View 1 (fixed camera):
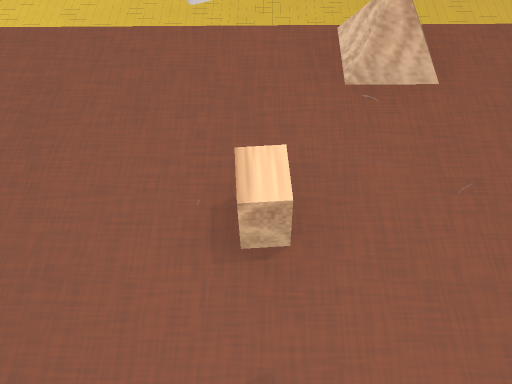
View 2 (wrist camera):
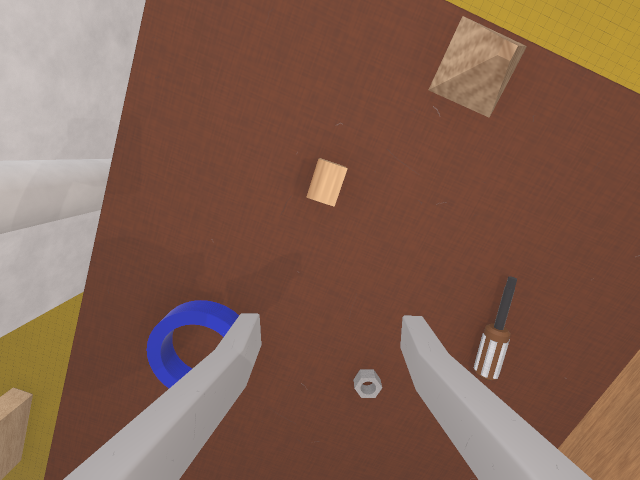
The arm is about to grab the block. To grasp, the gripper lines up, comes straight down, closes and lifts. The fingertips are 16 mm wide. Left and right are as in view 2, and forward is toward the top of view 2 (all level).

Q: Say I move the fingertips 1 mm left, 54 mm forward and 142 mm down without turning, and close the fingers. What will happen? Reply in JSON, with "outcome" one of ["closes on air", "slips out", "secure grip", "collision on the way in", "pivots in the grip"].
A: {"outcome": "secure grip"}

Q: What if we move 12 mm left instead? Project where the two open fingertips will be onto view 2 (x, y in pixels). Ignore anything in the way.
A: (233, 329) and (373, 331)

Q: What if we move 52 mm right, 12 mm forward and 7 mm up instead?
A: (382, 315) and (539, 317)

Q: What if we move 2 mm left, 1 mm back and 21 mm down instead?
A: (266, 308) and (388, 310)

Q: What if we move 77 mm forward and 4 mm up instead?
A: (246, 148) and (419, 147)

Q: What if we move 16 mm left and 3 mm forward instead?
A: (225, 323) and (365, 325)

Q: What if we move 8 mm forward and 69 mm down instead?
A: (283, 261) and (378, 261)

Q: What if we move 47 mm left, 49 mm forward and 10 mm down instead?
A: (153, 216) and (293, 217)

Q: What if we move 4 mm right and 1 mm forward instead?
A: (270, 329) and (411, 331)
